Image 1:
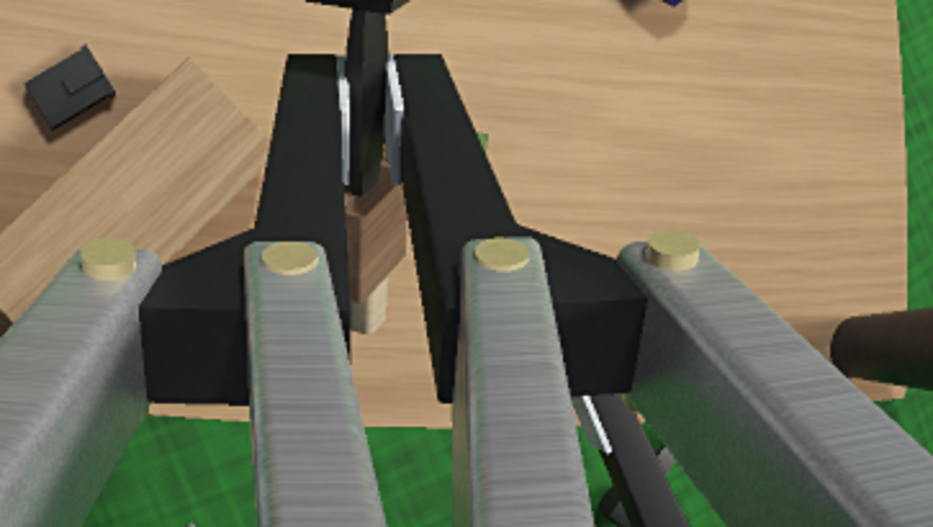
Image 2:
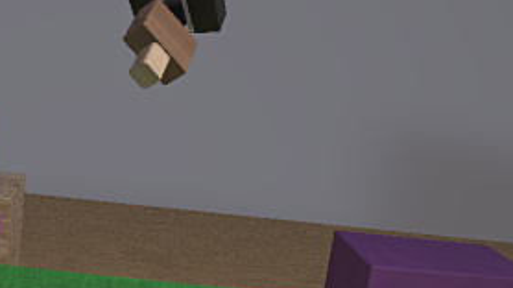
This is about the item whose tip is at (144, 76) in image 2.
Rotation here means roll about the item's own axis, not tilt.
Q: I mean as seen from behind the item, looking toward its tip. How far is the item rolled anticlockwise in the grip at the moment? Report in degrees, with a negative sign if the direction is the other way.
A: -28
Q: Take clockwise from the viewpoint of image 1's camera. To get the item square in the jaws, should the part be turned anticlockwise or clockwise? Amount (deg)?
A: Anticlockwise, 28°
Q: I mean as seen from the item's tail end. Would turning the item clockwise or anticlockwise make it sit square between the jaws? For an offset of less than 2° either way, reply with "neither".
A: Anticlockwise
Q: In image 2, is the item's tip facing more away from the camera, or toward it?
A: Toward
